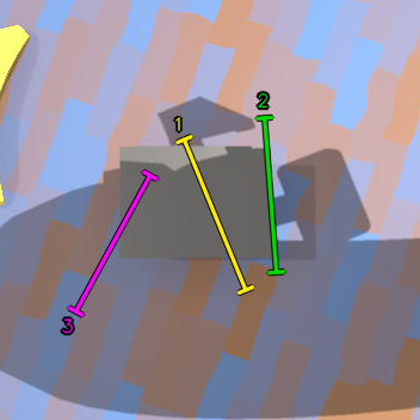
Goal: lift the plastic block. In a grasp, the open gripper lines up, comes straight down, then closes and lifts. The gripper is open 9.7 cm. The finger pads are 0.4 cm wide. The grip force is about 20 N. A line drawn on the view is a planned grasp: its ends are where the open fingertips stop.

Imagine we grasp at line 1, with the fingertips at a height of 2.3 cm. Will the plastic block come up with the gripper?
Yes.
